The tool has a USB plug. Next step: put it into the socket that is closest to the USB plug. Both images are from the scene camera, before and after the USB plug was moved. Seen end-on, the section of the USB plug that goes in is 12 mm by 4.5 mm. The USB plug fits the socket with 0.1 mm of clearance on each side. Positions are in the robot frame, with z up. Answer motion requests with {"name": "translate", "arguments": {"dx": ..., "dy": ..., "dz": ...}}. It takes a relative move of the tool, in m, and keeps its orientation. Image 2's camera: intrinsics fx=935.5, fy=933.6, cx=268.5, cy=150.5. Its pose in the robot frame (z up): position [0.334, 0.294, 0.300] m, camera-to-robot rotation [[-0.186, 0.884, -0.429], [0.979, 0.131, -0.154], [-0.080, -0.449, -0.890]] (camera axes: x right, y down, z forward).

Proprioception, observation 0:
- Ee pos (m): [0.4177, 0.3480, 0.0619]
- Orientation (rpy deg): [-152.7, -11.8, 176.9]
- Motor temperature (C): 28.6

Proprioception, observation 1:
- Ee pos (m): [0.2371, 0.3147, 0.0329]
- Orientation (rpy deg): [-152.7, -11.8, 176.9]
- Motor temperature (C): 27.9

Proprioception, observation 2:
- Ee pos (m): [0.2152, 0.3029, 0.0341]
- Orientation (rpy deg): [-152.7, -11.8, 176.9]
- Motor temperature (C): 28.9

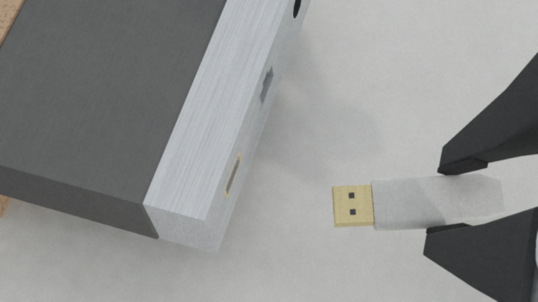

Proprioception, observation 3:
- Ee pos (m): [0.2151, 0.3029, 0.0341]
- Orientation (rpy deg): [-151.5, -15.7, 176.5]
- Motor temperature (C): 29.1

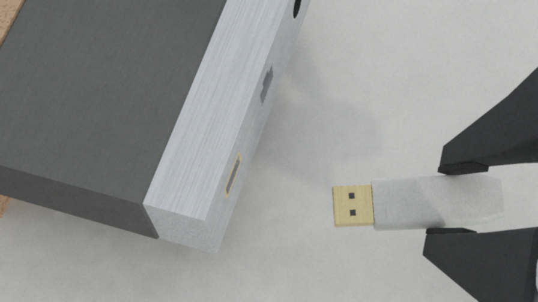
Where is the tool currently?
[0.2151, 0.3029, 0.0341]
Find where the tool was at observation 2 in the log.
[0.2152, 0.3029, 0.0341]
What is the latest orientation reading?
[-151.5, -15.7, 176.5]
